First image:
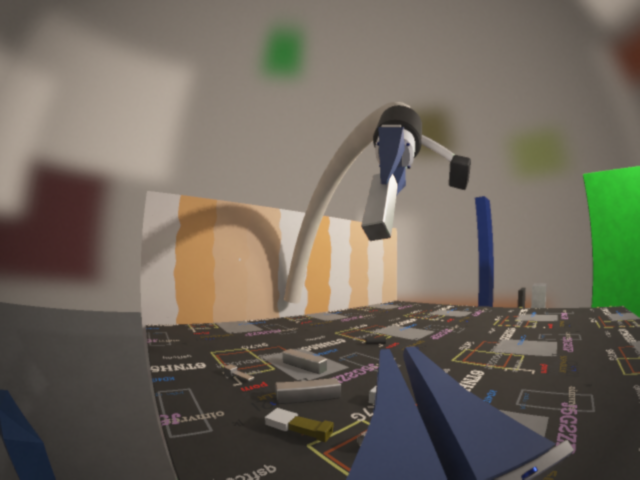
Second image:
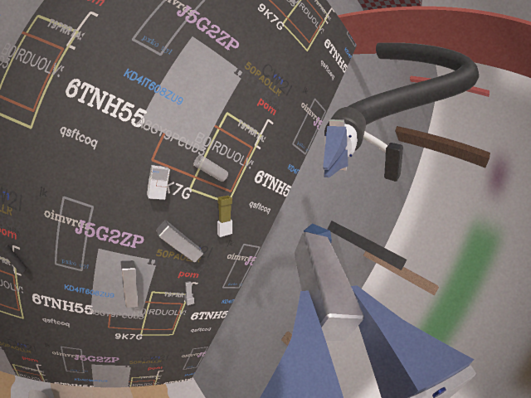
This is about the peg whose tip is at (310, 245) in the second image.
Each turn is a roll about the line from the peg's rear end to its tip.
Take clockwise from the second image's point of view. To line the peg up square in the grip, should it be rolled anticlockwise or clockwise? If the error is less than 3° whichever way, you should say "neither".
anticlockwise
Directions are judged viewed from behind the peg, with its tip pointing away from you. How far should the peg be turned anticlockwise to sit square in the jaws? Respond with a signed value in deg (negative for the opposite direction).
17
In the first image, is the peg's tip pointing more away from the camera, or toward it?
toward
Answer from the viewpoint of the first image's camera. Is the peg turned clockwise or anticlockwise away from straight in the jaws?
anticlockwise
